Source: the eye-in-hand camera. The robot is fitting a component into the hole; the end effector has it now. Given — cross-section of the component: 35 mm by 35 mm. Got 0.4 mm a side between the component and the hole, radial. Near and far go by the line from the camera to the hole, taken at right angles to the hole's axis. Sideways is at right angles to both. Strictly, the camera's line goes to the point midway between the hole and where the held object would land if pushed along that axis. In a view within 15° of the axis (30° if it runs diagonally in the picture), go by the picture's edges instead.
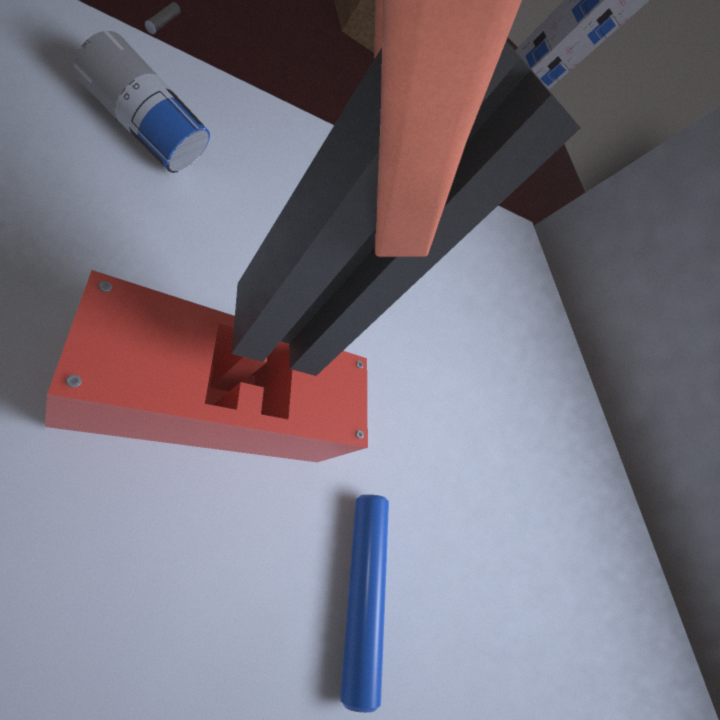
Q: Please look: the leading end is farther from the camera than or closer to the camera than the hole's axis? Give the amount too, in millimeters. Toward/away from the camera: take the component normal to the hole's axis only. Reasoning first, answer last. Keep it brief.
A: Leading end at [276, 329], hole at [254, 371]
Gap along the axis ≈ 19.2 mm
Pushed straight in, it lands at [257, 346]
Its miss has a component of 19.4 px farther from the camera
Scale that way ≈ 2.0 px/mm
Offset = 19.4 / 2.0 = 9.7 mm
=> 9.7 mm farther

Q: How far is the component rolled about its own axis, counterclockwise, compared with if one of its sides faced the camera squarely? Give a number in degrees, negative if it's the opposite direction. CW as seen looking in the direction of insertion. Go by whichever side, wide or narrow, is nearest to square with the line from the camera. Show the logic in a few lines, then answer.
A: Across its leading end, its midline runs from [234, 316] to [314, 341]
Square to the camera, that would run from [241, 301] to [310, 356]
So it's rolled about 29° counterclockwise
=> +29

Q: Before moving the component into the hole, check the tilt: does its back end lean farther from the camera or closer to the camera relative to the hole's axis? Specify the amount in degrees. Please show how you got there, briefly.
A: Leading end at [276, 329]
50 mm back along its center line: [345, 244]
If it were straight, that would be at [347, 266]
The difference has a component of 14.7 px farther from the camera
At about 2.01 px/mm, that's 14.7 / 2.01 = 7.3 mm
Its back end leans asin(7.3 / 50) = 8° that way, so its leading end points closer to the camera
=> 8° farther

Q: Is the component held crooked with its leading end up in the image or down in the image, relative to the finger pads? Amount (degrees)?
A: 11° down

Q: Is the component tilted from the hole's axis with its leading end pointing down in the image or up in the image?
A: down

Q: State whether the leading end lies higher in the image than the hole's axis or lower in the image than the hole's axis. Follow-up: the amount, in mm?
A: 7.2 mm higher
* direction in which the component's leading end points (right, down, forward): [-0.58, 0.51, 0.64]
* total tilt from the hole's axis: 11°
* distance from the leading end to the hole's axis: 12.1 mm
